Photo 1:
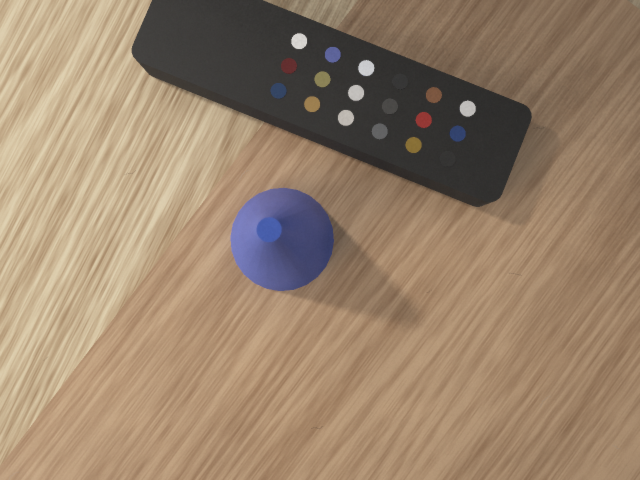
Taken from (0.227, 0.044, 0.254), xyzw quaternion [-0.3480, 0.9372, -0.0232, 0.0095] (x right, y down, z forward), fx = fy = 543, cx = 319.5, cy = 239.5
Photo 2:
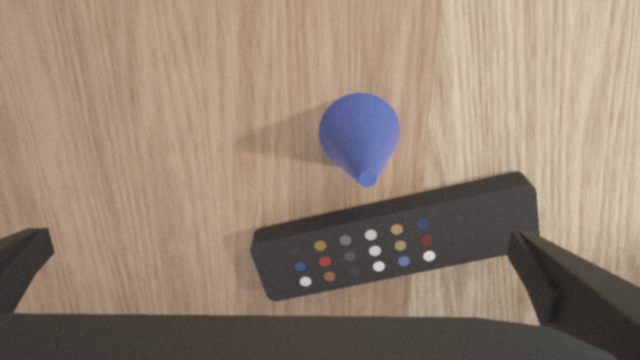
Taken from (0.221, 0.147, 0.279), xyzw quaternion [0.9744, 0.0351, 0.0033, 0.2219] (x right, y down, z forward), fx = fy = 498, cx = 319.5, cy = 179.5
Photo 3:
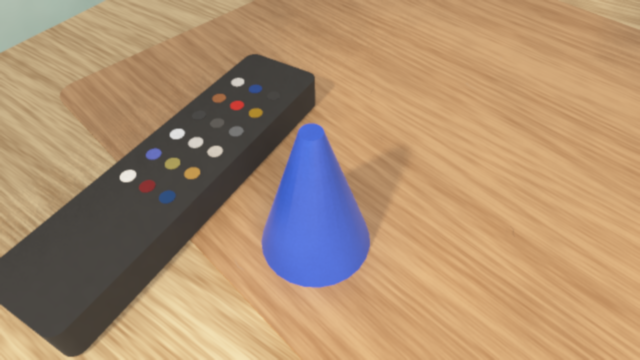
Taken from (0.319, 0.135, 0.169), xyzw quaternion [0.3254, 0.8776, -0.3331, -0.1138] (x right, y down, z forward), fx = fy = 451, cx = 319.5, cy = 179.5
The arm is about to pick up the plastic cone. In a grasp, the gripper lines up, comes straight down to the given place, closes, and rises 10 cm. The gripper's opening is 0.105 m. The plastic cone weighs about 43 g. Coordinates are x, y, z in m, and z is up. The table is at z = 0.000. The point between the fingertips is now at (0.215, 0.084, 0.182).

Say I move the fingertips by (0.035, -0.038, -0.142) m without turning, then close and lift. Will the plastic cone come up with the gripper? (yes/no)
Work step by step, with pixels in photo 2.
Open fingertips: (265, 158) and (467, 160)
Their height above the table: 0.040 m
Way in: clear.
The fingers overlap it by 0.024 m from their tips.
Width at the pads: 0.023 m
Once gripped, the pads press on it about 15° from head-on.
Weight: about 43 g
Center of mass: (361, 144), 0.000 m horizontally from the middle of where it's gripped
The pads can hold that.
Answer: yes
